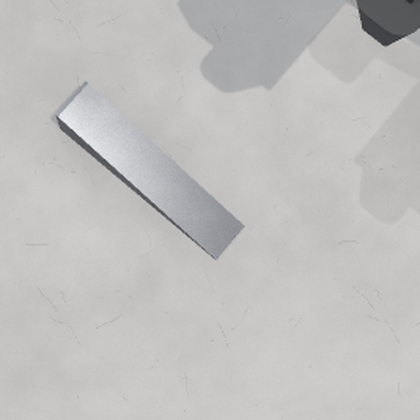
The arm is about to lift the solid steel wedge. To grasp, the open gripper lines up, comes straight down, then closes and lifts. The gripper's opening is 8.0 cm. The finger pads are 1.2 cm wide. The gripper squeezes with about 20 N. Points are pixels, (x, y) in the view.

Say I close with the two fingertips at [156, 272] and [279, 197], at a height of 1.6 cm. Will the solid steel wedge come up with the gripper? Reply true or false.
false
